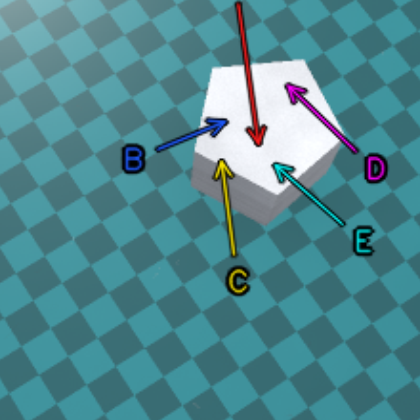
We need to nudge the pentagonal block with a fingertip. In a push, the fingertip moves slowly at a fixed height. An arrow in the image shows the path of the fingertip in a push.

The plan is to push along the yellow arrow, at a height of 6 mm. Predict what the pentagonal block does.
It slides, and turns clockwise by about 20° (seen from above).
